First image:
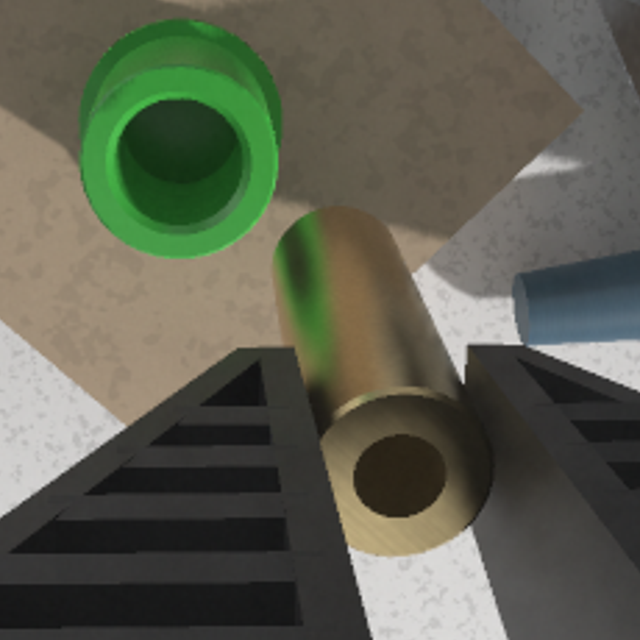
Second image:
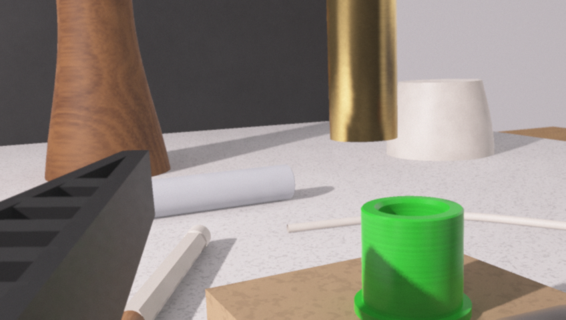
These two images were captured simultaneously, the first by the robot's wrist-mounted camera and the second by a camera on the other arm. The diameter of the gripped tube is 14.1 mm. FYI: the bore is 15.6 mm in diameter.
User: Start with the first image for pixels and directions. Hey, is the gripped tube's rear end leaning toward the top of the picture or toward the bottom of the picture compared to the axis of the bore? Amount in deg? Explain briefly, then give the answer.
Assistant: Tip at [336, 269]
30 mm back along its center line: [368, 374]
If it were straight, that would be at [369, 373]
The difference has a component of 0.9 px toward the bottom of the picture
At about 10.63 px/mm, that's 0.9 / 10.63 = 0.1 mm
Its rear end leans asin(0.1 / 30) = 0° that way
Answer: 0°

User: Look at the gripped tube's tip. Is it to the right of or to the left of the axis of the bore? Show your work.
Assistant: Tip at [336, 269], bore at [178, 164]
Gap along the axis ≈ 18.6 mm
Pushed straight in, it lands at [321, 222]
Its miss has a component of 143.2 px to the right
Scale that way ≈ 8.29 px/mm
Offset = 143.2 / 8.29 = 17.3 mm
Answer: right

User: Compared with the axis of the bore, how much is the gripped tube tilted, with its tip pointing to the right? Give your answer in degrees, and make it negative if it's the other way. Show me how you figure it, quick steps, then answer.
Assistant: Tip at [336, 269]
30 mm back along its center line: [368, 374]
If it were straight, that would be at [369, 373]
The difference has a component of 1.5 px to the left
At about 11.45 px/mm, that's 1.5 / 11.45 = 0.1 mm
Its rear end leans asin(0.1 / 30) = 0° that way
Answer: 0

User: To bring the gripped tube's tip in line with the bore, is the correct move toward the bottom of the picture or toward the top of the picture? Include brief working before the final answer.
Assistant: Tip at [336, 269], bore at [178, 164]
Gap along the axis ≈ 18.6 mm
Pushed straight in, it lands at [321, 222]
Its miss has a component of 58.1 px toward the bottom of the picture
Scale that way ≈ 8.11 px/mm
Offset = 58.1 / 8.11 = 7.2 mm
Answer: up
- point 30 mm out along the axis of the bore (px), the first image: [174, 235]
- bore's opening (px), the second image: [411, 206]
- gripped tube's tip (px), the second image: [363, 137]
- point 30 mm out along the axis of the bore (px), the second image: [411, 78]
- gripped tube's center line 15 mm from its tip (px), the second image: [362, 65]
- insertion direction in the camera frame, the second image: [0.04, 0.99, 0.16]
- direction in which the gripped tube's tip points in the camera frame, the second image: [0.04, 0.99, 0.16]
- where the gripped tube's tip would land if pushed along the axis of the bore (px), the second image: [365, 223]

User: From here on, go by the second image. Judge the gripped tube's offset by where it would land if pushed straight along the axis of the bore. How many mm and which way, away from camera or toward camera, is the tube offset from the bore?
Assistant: 15.6 mm toward the camera.

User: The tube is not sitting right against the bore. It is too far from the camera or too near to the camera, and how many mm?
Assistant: Too near to the camera, by 15.6 mm.
